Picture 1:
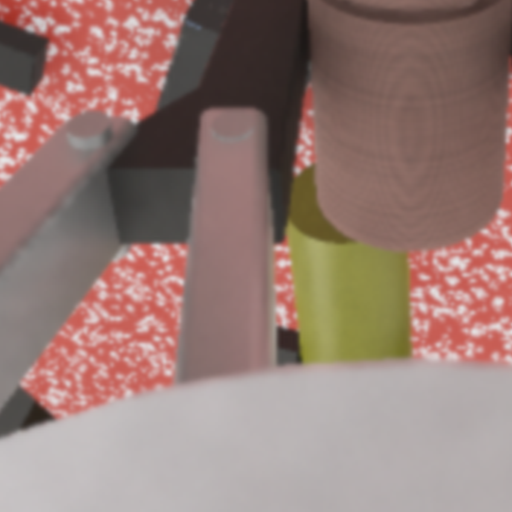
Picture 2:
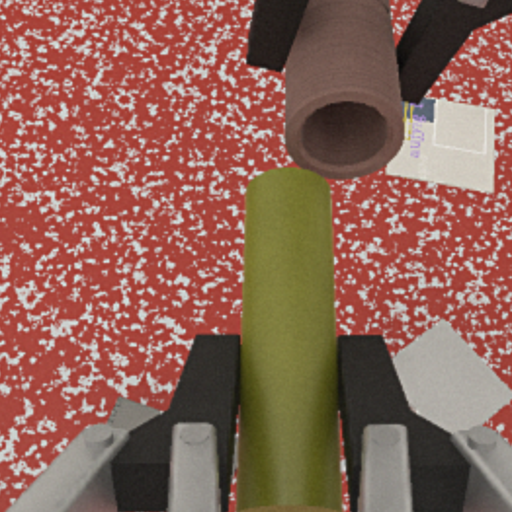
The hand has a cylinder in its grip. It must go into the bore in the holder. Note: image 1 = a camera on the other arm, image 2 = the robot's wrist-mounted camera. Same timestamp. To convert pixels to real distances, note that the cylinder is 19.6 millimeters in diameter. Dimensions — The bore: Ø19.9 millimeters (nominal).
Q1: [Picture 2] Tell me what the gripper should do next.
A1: Swing the cylinder's rear end 5° nearer to the camera, pivoting on its tip. Shift the cylinder 13 mm to the right and 6 mm nearer to the camera. Then slide it straight in.
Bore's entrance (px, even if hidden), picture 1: (410, 185)
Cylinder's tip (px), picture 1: (345, 196)
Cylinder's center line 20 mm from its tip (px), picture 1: (352, 283)
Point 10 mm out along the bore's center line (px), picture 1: (410, 238)
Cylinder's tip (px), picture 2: (288, 194)
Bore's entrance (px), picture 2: (344, 138)
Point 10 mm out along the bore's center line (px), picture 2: (346, 171)
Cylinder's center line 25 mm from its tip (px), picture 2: (288, 290)
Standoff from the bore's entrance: 11 mm
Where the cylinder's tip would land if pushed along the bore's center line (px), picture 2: (288, 160)
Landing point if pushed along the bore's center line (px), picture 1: (343, 142)
